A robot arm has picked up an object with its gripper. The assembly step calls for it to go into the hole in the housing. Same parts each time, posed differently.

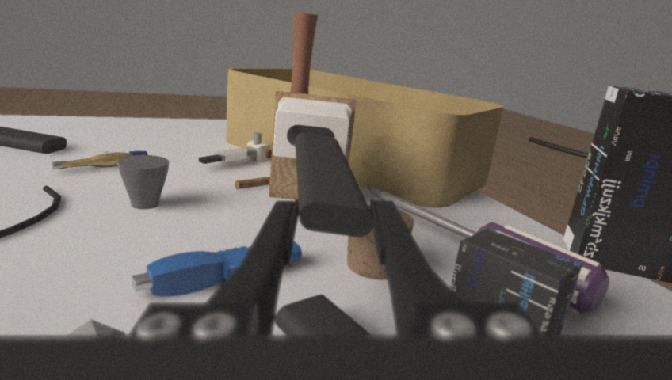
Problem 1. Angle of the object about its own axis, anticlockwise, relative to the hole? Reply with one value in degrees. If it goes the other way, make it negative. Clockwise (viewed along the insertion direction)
-5

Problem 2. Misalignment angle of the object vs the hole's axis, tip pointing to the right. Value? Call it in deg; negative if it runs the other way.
-5

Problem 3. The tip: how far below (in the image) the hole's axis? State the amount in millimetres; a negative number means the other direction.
2.3

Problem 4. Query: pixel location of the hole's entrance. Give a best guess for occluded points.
x=310, y=137

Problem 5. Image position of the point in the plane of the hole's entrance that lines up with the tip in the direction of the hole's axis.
x=317, y=141

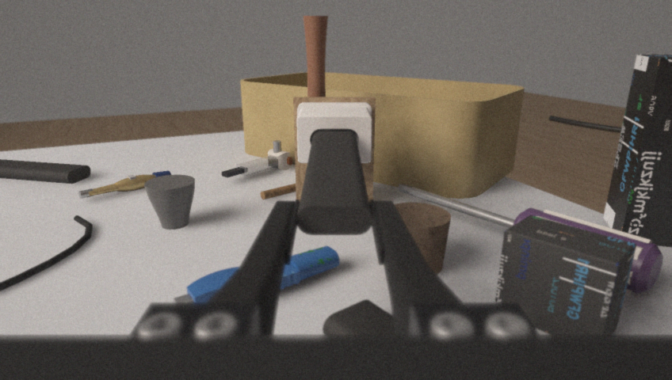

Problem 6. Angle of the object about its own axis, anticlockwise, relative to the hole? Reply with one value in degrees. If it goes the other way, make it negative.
0

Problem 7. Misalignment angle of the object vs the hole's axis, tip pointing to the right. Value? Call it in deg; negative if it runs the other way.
0

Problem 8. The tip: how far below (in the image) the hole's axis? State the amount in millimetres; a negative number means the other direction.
0.0

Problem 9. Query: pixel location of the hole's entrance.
x=334, y=140

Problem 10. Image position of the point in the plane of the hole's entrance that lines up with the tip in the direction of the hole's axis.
x=334, y=140

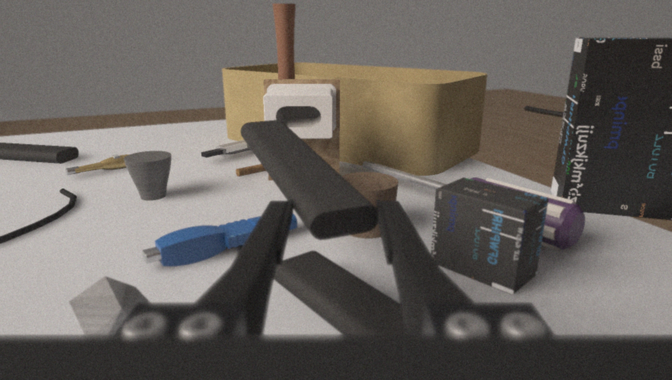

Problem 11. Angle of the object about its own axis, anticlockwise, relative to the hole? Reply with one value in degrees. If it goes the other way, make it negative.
0

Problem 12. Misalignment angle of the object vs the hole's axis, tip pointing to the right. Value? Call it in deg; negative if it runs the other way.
-21

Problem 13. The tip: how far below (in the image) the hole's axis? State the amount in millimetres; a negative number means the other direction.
0.9

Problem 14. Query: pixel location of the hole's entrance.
x=298, y=116

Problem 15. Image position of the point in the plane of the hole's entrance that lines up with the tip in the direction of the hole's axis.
x=271, y=118

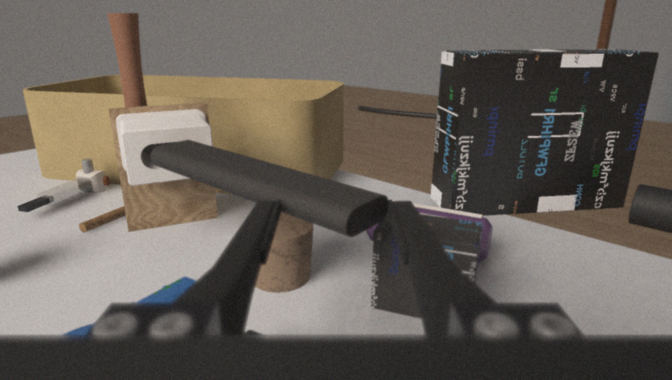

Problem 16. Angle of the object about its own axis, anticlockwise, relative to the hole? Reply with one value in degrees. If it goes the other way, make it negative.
0

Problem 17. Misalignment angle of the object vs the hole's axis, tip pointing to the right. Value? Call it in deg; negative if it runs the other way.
-25

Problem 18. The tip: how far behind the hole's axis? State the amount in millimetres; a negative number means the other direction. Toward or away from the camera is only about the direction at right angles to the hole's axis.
-1.8

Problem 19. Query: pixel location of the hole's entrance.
x=170, y=155

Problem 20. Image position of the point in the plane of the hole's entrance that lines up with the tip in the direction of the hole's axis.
x=172, y=150
